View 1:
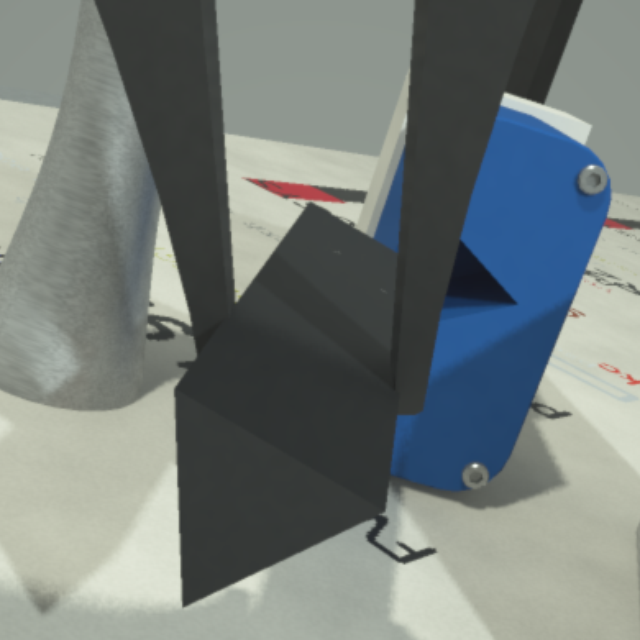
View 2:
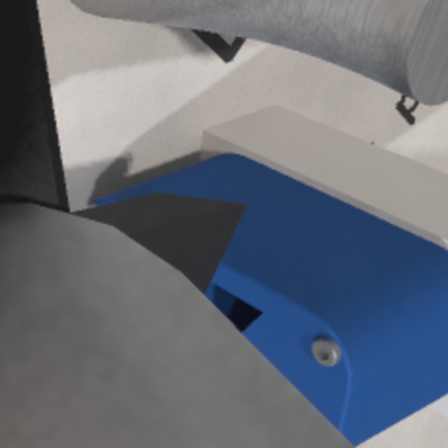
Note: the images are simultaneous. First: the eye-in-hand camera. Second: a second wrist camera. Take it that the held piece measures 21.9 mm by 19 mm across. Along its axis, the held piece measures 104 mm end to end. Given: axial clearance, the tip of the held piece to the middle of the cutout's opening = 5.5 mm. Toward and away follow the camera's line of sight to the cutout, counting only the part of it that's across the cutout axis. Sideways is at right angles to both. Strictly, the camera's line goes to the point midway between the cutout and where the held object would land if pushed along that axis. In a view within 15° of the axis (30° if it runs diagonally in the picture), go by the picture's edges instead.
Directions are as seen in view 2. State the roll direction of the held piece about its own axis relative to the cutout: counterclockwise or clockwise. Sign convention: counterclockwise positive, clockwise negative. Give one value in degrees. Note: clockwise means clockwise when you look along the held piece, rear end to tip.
+18
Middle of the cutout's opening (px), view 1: (452, 283)
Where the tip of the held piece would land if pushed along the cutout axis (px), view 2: (222, 221)
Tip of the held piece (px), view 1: (345, 262)
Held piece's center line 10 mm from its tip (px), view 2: (165, 239)
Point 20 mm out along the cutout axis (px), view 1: (466, 313)
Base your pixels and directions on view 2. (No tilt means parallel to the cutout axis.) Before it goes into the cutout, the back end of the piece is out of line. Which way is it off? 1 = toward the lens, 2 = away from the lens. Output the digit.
1
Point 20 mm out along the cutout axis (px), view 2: (141, 345)
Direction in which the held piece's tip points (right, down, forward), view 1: [0.11, -0.28, 0.95]
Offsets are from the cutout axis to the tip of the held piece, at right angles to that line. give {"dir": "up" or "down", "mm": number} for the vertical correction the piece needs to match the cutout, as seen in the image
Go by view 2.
{"dir": "down", "mm": 15.6}
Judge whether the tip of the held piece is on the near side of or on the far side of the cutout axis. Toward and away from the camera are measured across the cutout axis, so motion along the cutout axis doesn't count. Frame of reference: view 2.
Near side
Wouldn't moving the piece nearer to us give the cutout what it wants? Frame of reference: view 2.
No
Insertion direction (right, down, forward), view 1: [0.00, -0.30, 0.95]
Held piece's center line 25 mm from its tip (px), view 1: (331, 295)
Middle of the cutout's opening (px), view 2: (213, 312)
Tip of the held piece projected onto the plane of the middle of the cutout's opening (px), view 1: (344, 254)
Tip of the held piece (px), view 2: (202, 230)
